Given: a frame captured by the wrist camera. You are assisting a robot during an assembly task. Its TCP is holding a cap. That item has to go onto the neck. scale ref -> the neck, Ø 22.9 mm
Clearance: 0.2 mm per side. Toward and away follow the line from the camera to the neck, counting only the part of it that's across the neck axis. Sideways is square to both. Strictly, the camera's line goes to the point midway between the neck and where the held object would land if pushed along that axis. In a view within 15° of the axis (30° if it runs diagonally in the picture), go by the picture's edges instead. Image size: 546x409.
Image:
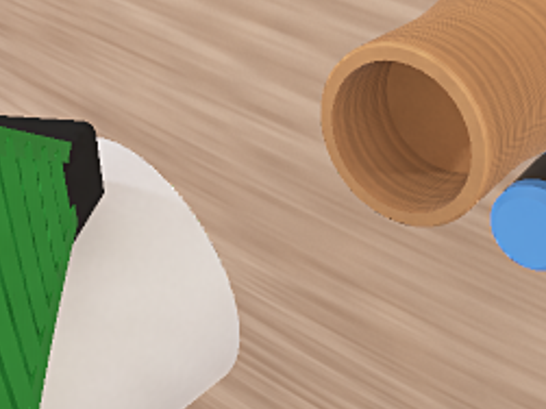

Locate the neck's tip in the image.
x=398, y=139
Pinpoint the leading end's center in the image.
x=141, y=264
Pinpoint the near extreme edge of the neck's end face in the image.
x=465, y=97
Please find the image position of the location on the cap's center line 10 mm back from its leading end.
x=65, y=313
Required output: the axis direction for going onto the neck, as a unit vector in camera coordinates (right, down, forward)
[0.50, -0.37, 0.78]
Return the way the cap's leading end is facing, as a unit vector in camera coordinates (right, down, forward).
[0.54, -0.39, 0.74]
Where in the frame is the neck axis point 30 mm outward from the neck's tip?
x=220, y=261
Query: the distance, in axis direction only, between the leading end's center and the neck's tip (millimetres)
29.0
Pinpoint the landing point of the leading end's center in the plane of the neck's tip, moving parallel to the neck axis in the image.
x=310, y=156
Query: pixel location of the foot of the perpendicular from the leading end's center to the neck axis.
x=227, y=256
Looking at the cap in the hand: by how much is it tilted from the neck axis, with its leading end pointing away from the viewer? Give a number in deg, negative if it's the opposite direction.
-3
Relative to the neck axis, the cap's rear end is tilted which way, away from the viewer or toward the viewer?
away
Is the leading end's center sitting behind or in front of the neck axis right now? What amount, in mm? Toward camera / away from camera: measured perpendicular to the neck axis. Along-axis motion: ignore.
13.4 mm behind
